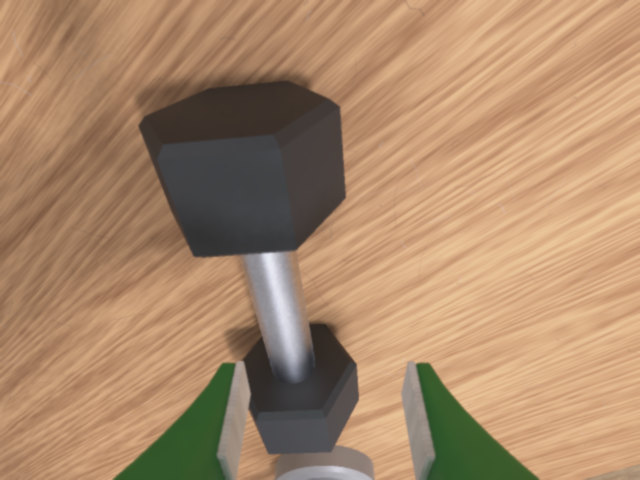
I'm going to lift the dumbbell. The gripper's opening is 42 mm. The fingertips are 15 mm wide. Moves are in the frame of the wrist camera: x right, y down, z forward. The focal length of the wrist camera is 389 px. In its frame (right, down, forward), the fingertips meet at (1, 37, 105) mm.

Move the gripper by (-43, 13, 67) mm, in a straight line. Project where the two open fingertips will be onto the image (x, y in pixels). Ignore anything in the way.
(177, 352) and (272, 352)

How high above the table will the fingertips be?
53 mm

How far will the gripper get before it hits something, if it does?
All the way
